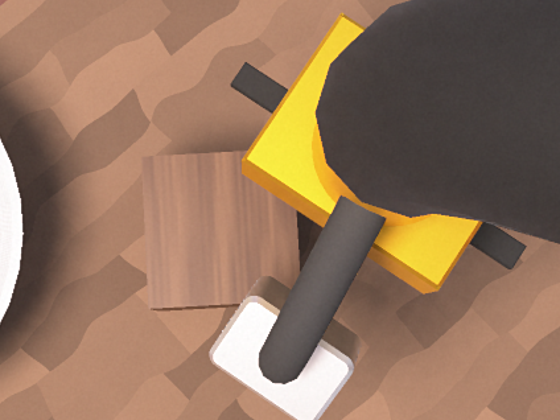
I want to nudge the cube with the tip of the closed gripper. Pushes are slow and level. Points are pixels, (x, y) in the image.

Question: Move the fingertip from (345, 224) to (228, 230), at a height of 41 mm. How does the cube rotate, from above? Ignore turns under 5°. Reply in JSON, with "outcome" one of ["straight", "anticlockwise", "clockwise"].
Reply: {"outcome": "straight"}
